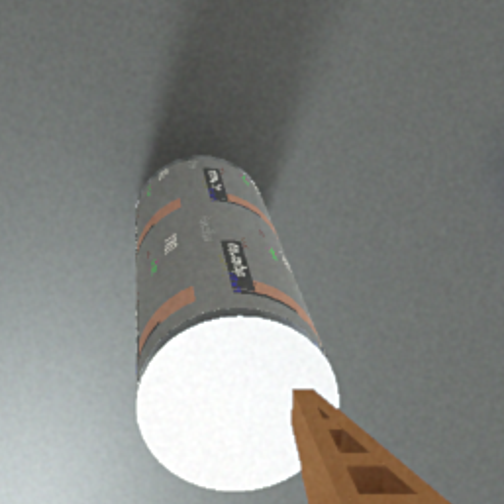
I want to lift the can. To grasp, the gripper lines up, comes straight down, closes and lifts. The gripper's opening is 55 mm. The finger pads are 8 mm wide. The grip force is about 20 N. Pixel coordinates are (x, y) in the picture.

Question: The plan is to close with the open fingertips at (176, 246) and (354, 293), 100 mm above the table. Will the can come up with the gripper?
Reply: No.
